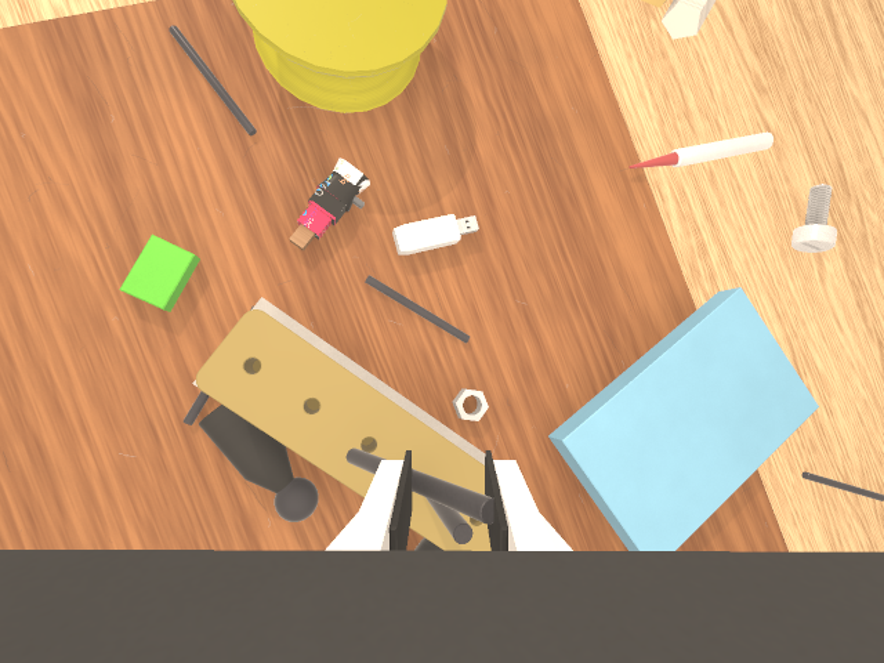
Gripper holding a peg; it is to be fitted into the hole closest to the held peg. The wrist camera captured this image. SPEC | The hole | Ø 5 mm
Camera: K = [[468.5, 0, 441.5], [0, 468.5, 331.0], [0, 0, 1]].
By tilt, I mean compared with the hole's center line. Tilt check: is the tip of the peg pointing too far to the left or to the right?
left
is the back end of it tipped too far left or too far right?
right
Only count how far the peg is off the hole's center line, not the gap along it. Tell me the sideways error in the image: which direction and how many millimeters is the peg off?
Left, 5.2 mm
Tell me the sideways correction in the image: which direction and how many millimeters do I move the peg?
Right, 5.2 mm
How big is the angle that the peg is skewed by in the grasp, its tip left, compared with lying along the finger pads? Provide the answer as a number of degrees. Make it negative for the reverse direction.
34
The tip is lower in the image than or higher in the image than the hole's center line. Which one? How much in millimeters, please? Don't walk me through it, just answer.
Lower, 1.4 mm
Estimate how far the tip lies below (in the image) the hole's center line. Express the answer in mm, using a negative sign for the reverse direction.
1.4
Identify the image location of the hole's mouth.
(369, 445)
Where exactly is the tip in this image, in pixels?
(353, 456)
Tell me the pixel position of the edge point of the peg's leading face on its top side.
(353, 448)
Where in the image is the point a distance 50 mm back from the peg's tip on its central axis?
(446, 493)
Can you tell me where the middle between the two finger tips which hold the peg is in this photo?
(448, 478)
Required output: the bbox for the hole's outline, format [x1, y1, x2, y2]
[361, 437, 377, 453]
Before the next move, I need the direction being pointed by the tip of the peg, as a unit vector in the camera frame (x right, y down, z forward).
[-0.54, 0.07, 0.84]
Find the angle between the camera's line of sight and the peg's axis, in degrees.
24°
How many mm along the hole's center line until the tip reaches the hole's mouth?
Hard to tell from nearly end-on: probably 4 to 20 mm. A side view would settle it.
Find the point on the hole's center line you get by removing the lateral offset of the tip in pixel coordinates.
(371, 450)
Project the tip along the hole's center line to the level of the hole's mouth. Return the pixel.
(352, 450)
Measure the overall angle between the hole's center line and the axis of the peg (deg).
20°
